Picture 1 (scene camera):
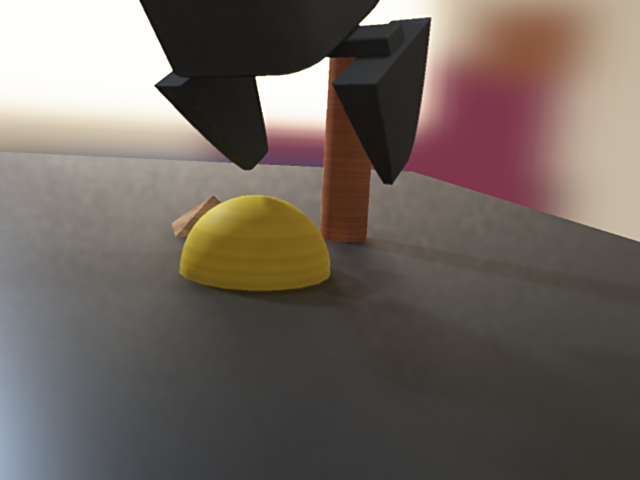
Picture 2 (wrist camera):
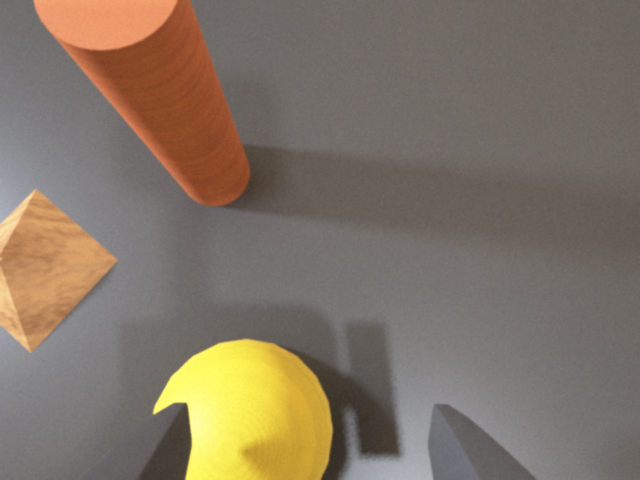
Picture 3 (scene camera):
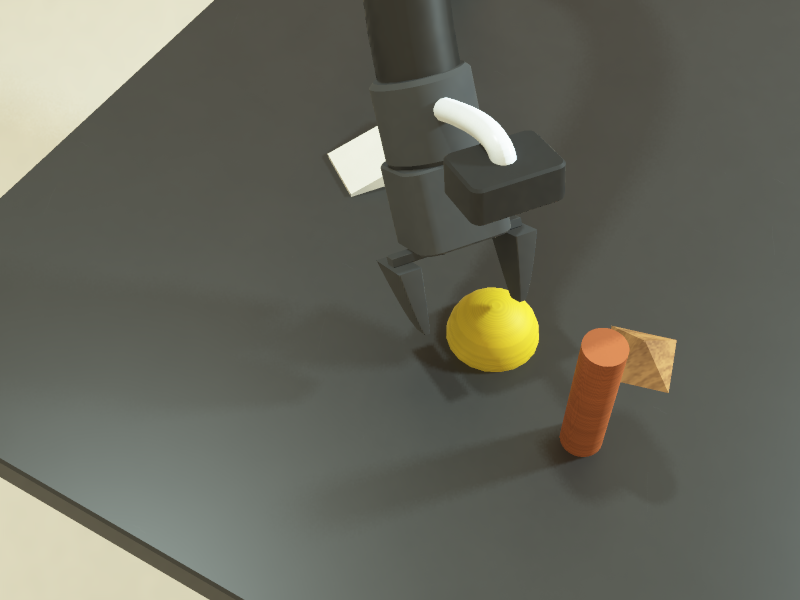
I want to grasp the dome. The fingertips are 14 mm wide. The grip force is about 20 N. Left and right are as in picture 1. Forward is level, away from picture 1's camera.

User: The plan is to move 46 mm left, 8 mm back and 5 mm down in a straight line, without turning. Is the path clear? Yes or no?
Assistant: Yes
